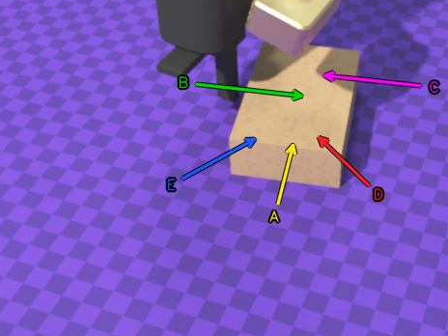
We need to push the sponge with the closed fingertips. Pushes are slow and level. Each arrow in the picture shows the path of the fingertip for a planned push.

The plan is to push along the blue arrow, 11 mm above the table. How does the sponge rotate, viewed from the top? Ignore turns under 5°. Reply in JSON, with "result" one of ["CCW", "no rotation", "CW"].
{"result": "CCW"}
